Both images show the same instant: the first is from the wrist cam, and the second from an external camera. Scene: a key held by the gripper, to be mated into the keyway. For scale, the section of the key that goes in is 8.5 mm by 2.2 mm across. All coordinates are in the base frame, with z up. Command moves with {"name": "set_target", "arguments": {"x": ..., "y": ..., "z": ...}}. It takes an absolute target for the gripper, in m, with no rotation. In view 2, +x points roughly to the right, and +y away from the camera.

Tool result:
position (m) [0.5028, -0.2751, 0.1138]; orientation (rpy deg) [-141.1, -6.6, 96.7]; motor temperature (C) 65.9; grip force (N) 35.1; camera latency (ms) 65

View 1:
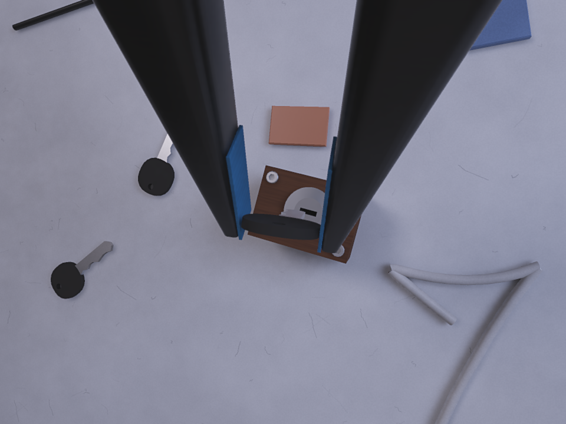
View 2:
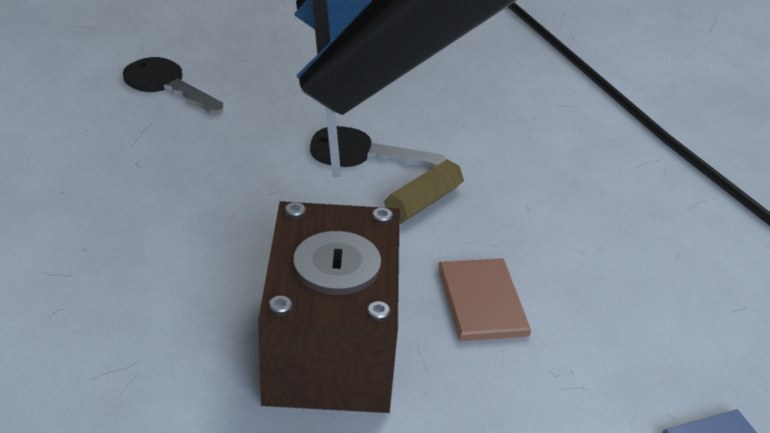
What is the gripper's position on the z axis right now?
0.1138 m
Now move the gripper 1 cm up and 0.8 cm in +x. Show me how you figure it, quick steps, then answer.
Now at [0.5028, -0.2751, 0.1138]
Move by [0.0080, 0.0000, 0.0100]
x: 0.5028 + 0.0080 = 0.5108
y: -0.2751 + 0.0000 = -0.2751
z: 0.1138 + 0.0100 = 0.1238
Final answer: {"name": "set_target", "arguments": {"x": 0.5108, "y": -0.2751, "z": 0.1238}}
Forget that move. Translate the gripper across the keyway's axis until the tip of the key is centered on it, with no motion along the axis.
{"name": "set_target", "arguments": {"x": 0.5039, "y": -0.2751, "z": 0.1138}}
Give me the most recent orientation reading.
[-141.1, -6.6, 96.7]
